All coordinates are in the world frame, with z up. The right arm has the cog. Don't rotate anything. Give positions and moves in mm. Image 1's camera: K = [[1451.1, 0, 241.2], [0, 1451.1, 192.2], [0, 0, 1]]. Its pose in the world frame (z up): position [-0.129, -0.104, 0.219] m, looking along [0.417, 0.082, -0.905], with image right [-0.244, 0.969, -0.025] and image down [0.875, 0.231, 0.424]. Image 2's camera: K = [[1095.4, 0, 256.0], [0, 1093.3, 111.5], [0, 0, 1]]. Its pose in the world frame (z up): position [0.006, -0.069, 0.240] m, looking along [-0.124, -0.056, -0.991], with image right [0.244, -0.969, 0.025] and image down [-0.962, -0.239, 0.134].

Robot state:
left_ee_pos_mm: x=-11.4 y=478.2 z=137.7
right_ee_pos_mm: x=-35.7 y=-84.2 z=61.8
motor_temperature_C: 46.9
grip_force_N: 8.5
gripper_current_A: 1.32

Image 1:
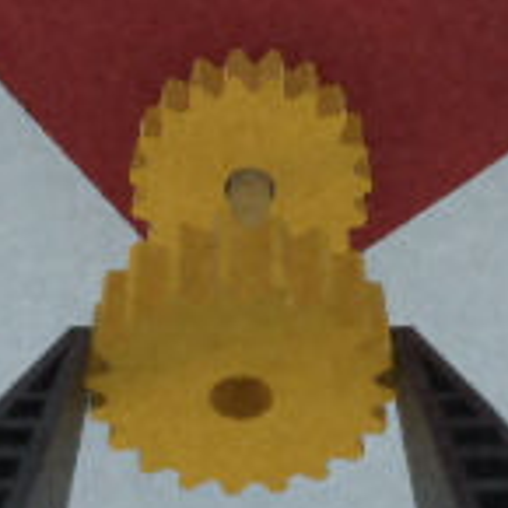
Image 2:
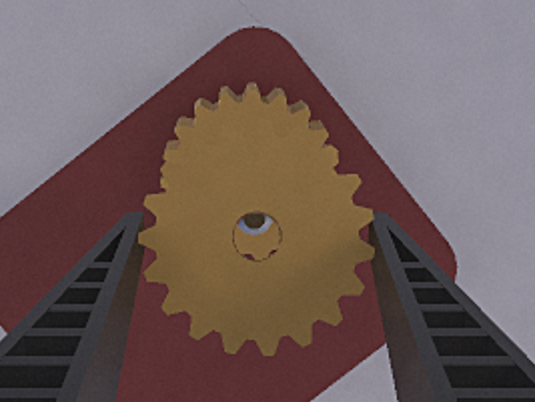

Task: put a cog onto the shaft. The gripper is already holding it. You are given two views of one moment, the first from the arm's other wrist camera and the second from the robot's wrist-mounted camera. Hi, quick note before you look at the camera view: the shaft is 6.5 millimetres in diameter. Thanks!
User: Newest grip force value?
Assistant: 8.5 N
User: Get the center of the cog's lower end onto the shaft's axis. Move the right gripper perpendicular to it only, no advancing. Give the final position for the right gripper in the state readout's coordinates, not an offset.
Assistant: x=-34.2 y=-83.6 z=61.8
